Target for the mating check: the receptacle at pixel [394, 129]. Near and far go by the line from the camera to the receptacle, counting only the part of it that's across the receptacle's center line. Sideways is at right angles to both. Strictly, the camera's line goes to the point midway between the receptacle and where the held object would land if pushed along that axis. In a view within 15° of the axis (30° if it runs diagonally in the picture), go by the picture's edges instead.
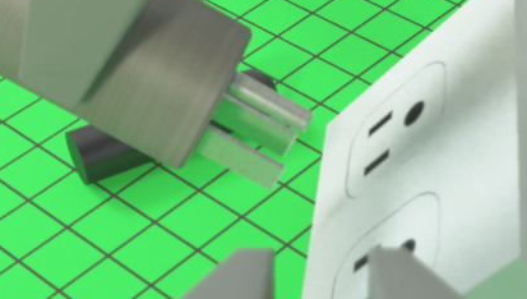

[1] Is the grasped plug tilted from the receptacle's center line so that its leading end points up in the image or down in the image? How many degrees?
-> Up, 7 degrees
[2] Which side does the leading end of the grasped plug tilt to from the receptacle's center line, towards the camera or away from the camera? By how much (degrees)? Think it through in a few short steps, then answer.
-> If it were straight, the grasped plug would be seen about 70° from end-on
It's seen about 85° from end-on
Its rear end leans 85 - 70 = 15° away from the camera, so its leading end points towards the camera
Answer: Towards, 15 degrees
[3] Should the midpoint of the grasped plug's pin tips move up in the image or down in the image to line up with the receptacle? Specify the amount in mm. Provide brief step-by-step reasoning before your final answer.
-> Leading end at (295, 144), receptacle at (394, 129)
Gap along the axis ≈ 16.6 mm
Pushed straight in, it lands at (357, 187)
Its miss has a component of 68.8 px down in the image
Scale that way ≈ 4.82 px/mm
Offset = 68.8 / 4.82 = 14.3 mm
Answer: Up, 14.3 mm
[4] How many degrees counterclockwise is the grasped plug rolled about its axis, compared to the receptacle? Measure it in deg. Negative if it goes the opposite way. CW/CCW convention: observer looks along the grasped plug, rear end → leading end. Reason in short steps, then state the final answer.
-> Across its leading end, its midline runs from (278, 172) to (313, 114)
Matched to the receptacle, that would run from (279, 170) to (313, 116)
So it's rolled about 4° counterclockwise
Answer: 4
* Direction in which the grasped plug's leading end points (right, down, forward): [0.87, 0.46, 0.17]
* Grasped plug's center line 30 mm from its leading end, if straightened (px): (175, 59)
